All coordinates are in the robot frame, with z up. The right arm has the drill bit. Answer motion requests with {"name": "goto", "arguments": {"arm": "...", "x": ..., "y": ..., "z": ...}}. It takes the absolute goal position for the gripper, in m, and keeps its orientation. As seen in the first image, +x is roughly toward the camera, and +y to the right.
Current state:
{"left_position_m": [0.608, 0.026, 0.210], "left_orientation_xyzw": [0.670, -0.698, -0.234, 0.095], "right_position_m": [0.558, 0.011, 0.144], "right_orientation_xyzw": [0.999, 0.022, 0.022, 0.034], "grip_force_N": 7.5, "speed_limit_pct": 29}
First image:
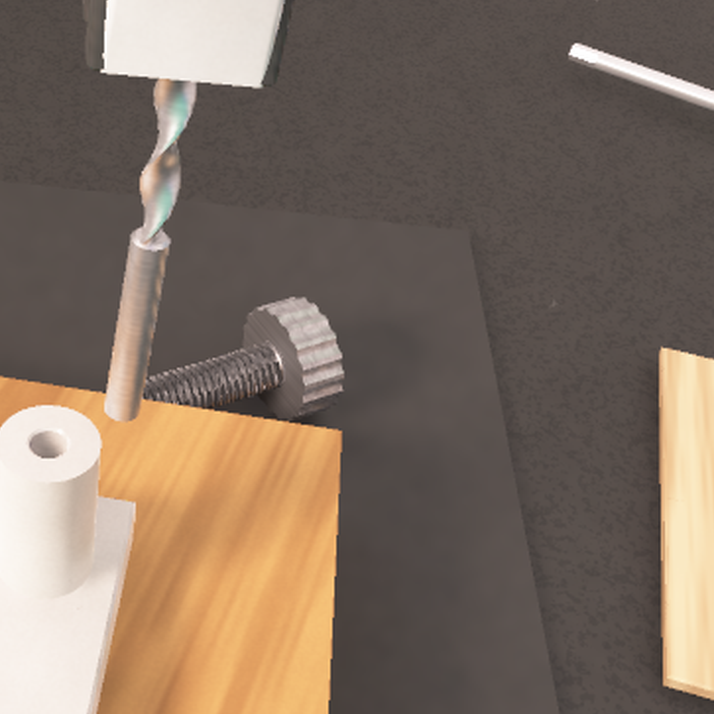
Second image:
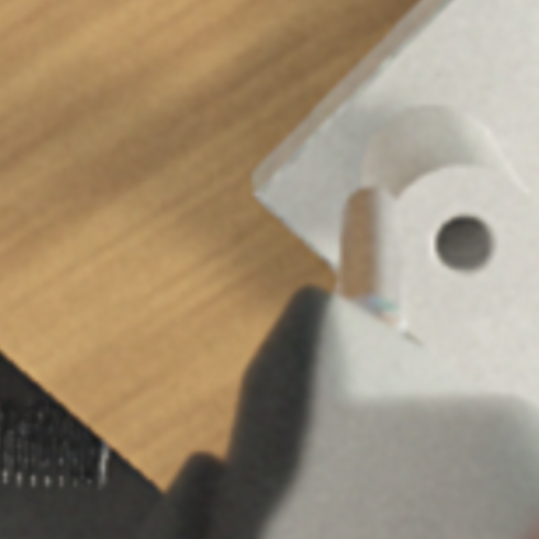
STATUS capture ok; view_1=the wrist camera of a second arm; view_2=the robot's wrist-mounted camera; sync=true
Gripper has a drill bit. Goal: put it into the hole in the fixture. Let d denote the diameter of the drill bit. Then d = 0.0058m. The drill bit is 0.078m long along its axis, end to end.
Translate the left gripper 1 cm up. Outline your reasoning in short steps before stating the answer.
Now at [0.608, 0.026, 0.210]
Move by [0.000, 0.000, 0.010]
x: 0.608 + 0.000 = 0.608
y: 0.026 + 0.000 = 0.026
z: 0.210 + 0.010 = 0.220
So: {"name": "goto", "arguments": {"arm": "left", "x": 0.608, "y": 0.026, "z": 0.220}}

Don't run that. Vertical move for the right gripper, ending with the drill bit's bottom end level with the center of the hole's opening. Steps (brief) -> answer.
Now at [0.558, 0.011, 0.144]
Move by [0.000, 0.000, -0.006]
x: 0.558 + 0.000 = 0.558
y: 0.011 + 0.000 = 0.011
z: 0.144 - 0.006 = 0.138
So: {"name": "goto", "arguments": {"arm": "right", "x": 0.558, "y": 0.011, "z": 0.138}}
